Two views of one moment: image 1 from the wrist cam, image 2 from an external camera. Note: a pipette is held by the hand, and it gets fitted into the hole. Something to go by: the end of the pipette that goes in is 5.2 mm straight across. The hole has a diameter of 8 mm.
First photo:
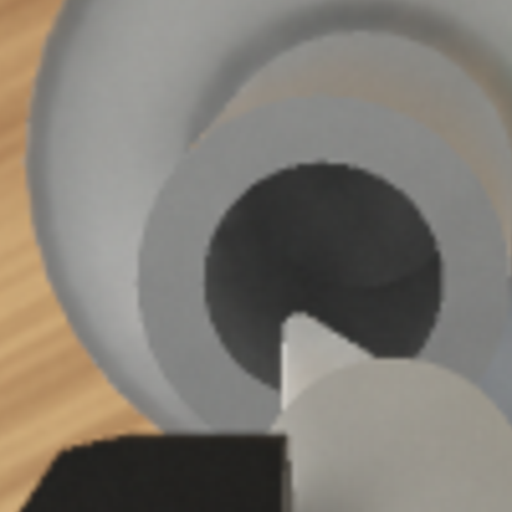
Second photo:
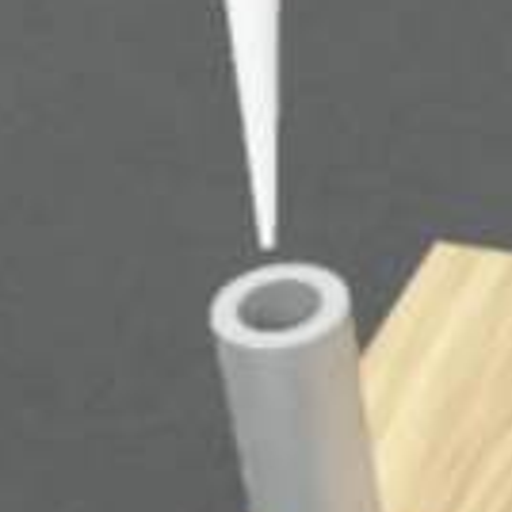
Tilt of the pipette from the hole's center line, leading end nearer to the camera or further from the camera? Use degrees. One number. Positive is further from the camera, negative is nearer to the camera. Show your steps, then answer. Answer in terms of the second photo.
If it were straight, the pipette would be seen about 55° from end-on
It's seen about 59° from end-on
Its rear end leans 59 - 55 = 4° further from the camera, so its leading end points nearer to the camera
Final answer: -4
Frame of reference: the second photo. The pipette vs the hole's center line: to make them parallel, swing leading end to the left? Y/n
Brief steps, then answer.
Leading end at x=267, y=244
20 mm back along its center line: x=255, y=41
If it were straight, that would be at x=232, y=51
The difference has a component of 24.8 px to the right
At about 11.93 px/mm, that's 24.8 / 11.93 = 2.1 mm
Its rear end leans asin(2.1 / 20) = 6° that way, so its leading end points to the left
Final answer: no
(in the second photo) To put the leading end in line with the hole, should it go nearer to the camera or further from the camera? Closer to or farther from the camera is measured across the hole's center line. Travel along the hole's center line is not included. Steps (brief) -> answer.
Leading end at x=267, y=244, hole at x=279, y=305
Gap along the axis ≈ 7.4 mm
Pushed straight in, it lands at x=280, y=310
Its miss has a component of 5.0 px nearer to the camera
Scale that way ≈ 6.53 px/mm
Offset = 5.0 / 6.53 = 0.8 mm
Final answer: further
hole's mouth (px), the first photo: x=323, y=281
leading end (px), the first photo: x=299, y=329
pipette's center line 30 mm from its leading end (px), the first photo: x=382, y=479
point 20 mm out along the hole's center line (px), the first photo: x=290, y=364
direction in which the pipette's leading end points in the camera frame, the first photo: [-0.12, -0.11, 0.99]
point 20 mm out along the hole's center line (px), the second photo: x=245, y=120
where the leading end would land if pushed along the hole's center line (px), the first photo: x=311, y=300
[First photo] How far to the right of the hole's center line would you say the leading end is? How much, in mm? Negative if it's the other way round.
-0.4
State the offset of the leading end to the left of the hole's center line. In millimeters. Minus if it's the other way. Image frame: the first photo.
0.4
